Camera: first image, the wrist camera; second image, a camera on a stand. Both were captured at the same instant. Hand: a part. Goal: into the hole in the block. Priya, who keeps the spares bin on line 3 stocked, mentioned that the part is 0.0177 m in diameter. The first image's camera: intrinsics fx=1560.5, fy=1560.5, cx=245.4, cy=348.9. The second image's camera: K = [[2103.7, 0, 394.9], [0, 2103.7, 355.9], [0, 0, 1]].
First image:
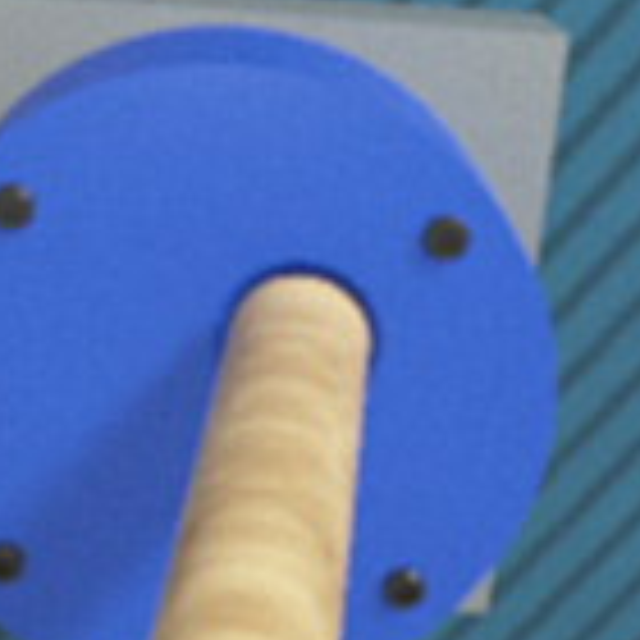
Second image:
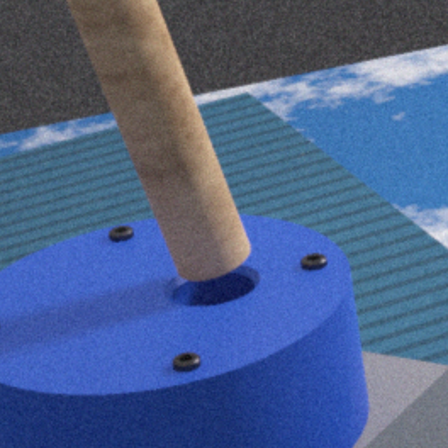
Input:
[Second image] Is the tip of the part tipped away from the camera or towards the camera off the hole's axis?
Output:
away
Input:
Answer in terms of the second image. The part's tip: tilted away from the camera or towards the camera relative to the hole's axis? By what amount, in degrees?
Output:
away, 4 degrees
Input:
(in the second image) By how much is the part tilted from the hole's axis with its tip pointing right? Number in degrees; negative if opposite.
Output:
11
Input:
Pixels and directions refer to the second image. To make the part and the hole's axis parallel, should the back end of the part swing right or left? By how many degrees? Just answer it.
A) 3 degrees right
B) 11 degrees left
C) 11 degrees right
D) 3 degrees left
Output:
C
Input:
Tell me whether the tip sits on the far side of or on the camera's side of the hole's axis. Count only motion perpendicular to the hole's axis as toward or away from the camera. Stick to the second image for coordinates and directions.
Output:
far side
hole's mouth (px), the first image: (296, 342)
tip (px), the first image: (298, 339)
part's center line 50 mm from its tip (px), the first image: (256, 574)
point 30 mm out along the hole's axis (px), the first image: (304, 429)
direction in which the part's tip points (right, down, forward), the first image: [0.11, -0.48, 0.87]
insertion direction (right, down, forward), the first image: [0.00, -0.34, 0.94]
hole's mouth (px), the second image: (212, 284)
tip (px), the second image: (213, 259)
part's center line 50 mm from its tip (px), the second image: (137, 66)
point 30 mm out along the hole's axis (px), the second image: (191, 163)
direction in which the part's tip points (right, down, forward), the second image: [0.28, 0.81, 0.52]
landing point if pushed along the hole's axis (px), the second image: (217, 280)
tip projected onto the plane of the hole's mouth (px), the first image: (297, 325)
